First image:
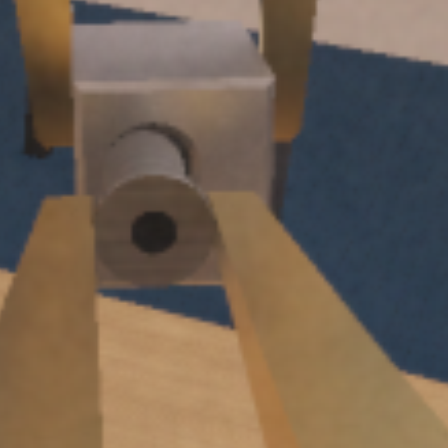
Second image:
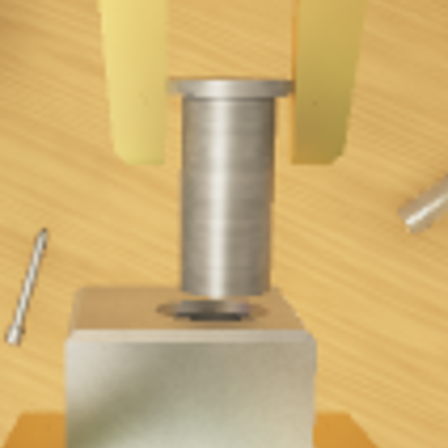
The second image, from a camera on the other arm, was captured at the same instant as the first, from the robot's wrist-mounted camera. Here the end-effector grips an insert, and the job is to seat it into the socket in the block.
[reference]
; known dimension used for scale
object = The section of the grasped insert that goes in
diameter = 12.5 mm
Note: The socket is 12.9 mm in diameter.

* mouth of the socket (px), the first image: (152, 169)
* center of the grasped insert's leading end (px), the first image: (143, 168)
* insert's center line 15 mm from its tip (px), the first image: (148, 200)
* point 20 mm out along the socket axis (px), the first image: (160, 212)
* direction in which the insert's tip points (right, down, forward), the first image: [-0.02, -0.35, 0.94]
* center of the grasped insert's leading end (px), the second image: (224, 289)
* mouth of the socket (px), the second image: (211, 310)
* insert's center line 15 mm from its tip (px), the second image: (227, 178)
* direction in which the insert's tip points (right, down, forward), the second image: [0.00, 0.97, 0.26]
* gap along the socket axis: 3 mm
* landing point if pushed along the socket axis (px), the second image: (224, 311)
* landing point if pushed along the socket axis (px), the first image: (142, 161)

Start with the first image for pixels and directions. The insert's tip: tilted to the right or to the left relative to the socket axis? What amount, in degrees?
0.0°

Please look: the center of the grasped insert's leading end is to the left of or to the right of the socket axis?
left

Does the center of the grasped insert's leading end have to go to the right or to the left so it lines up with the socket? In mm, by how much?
right, 1 mm

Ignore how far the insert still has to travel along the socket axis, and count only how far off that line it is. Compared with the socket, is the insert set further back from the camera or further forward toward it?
Further forward

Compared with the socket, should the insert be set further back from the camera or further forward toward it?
Further back

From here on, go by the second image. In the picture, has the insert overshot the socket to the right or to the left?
It has overshot to the right.
